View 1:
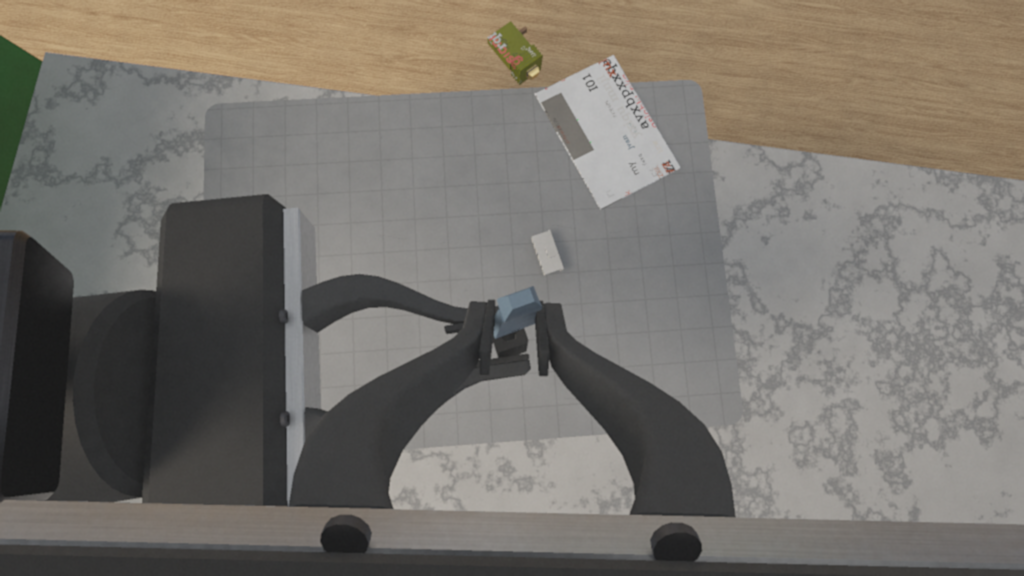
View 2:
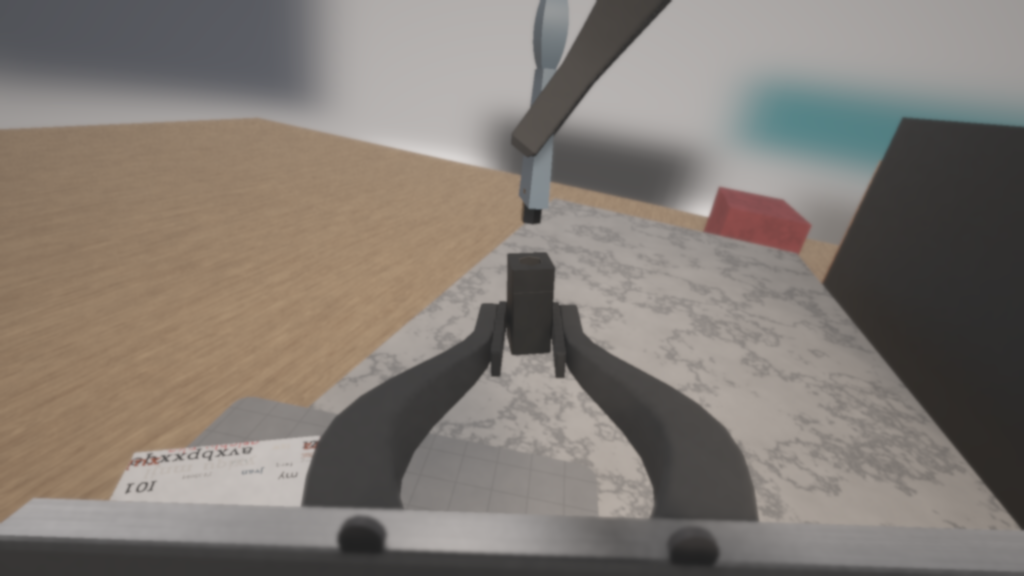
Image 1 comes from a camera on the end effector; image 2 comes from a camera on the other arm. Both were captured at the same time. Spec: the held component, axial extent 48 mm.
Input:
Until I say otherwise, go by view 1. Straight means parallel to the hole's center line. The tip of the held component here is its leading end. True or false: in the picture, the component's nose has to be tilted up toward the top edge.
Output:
False
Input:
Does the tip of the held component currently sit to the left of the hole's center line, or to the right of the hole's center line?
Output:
Right
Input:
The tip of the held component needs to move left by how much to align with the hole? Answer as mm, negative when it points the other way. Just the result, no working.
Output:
1.4
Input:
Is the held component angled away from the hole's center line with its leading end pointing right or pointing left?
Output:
Left
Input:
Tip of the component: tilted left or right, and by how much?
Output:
Left by 3°
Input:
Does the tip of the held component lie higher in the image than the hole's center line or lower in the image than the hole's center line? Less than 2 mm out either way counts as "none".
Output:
none
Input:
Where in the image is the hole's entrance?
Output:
(508, 332)
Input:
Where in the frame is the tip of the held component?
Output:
(512, 326)
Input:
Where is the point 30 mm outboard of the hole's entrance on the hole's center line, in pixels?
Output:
(506, 313)
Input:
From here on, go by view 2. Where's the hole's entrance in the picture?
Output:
(530, 260)
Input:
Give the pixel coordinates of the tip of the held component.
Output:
(530, 222)
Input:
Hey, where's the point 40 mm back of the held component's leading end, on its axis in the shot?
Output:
(549, 35)
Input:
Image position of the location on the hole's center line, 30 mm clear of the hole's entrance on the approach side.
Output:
(534, 133)
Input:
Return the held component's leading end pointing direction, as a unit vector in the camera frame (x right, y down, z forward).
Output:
[-0.08, 0.91, 0.40]
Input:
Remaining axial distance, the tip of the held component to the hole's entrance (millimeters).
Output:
9.5 mm
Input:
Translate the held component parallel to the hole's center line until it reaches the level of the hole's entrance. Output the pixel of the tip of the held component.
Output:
(529, 258)
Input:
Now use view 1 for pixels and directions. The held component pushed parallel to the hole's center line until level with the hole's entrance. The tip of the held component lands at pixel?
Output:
(512, 331)
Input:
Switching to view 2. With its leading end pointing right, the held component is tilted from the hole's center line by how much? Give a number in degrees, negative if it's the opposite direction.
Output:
-4
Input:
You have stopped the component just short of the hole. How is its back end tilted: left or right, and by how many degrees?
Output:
Right, 4°
